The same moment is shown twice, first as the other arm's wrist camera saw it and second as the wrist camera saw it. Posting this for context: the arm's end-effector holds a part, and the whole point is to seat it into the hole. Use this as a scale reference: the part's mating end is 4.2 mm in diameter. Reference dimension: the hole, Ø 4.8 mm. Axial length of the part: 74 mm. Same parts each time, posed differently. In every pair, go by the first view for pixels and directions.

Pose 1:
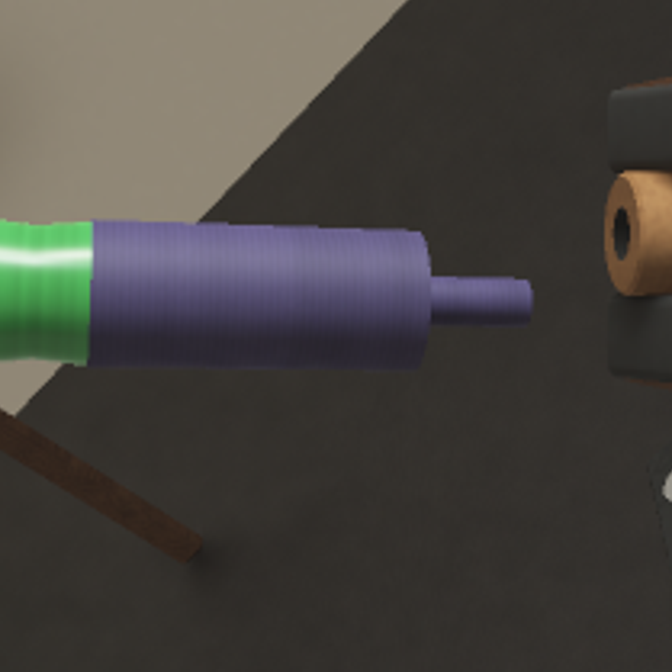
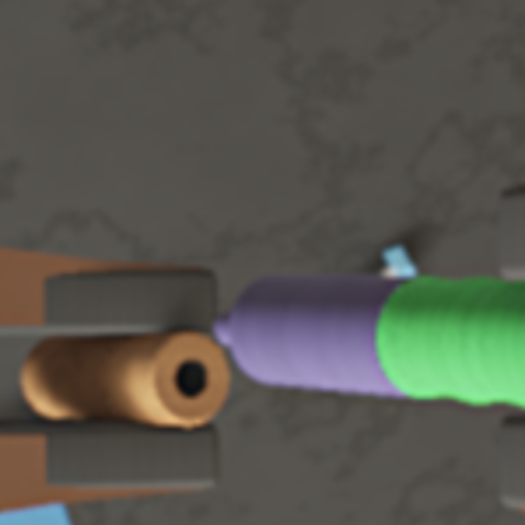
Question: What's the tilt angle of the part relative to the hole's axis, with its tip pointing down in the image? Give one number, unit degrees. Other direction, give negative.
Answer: 2
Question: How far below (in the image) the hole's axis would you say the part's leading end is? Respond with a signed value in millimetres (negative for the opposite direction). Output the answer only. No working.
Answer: 6.1
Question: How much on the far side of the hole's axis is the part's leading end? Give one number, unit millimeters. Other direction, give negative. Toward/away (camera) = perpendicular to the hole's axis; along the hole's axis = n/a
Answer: -0.1
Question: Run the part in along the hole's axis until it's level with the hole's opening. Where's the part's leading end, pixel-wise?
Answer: (622, 302)
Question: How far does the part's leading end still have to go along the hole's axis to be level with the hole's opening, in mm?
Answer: 8.8 mm

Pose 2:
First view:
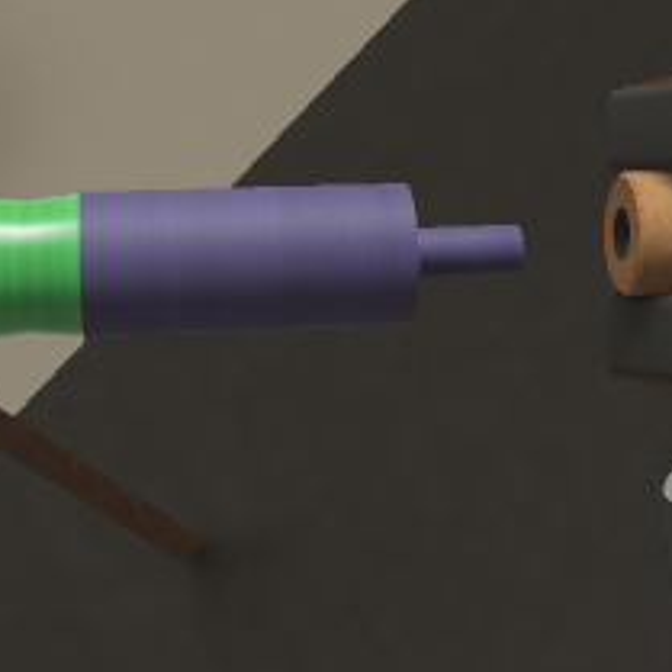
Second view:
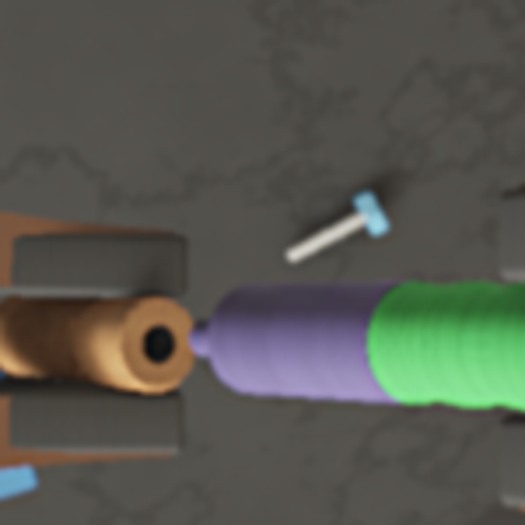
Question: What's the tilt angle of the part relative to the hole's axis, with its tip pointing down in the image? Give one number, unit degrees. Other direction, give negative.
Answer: -2
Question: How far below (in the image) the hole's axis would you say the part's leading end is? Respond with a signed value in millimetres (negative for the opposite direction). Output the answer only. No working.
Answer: 1.3
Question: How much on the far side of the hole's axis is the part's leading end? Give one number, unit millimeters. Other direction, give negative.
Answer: 0.0
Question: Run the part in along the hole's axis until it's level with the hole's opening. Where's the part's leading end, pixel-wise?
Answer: (621, 248)
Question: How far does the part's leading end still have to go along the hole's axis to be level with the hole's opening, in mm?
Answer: 9.4 mm

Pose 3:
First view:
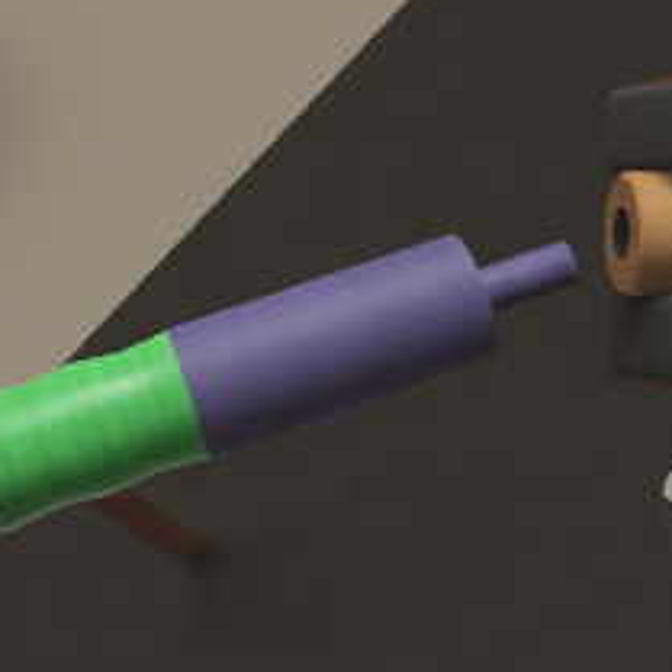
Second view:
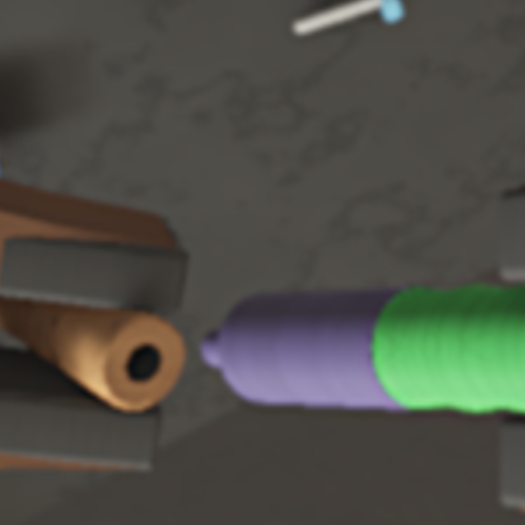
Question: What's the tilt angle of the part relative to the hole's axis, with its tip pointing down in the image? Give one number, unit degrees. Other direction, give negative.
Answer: -18
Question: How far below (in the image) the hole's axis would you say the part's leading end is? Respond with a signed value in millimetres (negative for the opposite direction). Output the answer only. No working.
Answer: 2.6
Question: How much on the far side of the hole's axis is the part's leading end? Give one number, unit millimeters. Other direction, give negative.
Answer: 7.6
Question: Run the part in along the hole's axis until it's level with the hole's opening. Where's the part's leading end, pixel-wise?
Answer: (596, 262)
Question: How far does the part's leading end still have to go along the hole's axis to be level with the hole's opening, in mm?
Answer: 2.7 mm
